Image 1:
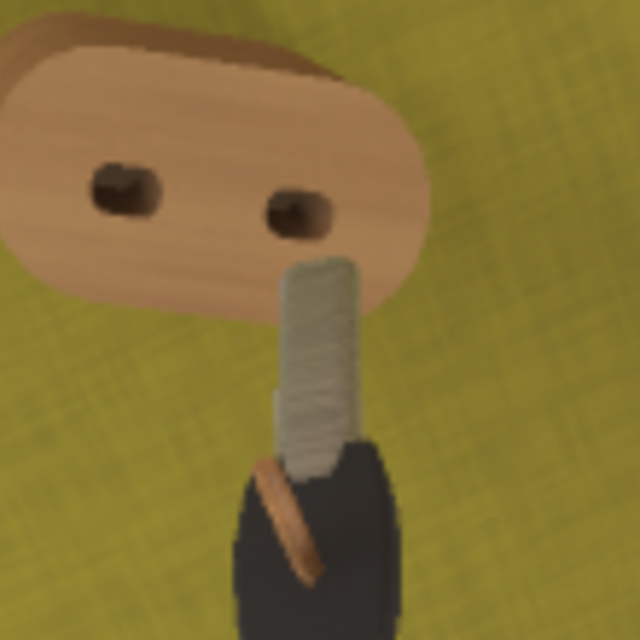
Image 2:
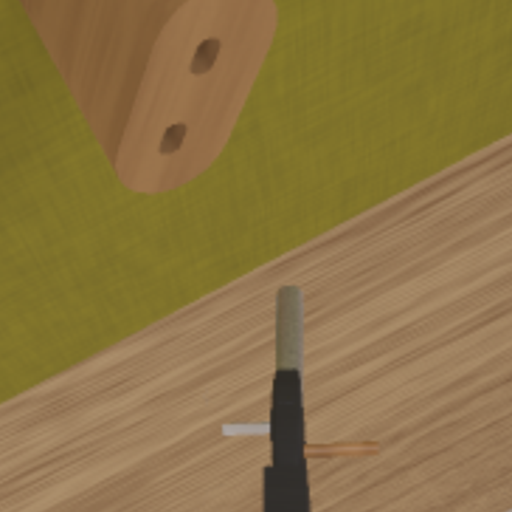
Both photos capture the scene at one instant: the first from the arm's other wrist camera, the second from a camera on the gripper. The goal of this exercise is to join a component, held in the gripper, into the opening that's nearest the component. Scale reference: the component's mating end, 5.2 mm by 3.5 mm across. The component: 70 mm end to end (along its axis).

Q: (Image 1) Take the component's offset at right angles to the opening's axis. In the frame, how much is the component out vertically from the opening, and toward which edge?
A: 0.9 mm, toward the top edge

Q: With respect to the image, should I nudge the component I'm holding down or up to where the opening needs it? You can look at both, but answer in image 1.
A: down

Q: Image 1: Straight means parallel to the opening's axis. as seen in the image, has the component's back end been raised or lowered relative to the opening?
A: it's been lowered.

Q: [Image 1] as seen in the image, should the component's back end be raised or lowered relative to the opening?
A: it should be raised.

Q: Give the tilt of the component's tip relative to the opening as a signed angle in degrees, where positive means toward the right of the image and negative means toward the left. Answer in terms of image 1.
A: +9°

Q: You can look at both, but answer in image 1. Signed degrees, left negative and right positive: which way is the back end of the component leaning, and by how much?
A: -9°

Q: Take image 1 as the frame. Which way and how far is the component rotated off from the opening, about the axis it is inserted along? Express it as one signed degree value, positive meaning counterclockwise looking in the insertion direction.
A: +27°

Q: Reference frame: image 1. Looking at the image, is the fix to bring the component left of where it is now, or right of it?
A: The fix is to bring it right.
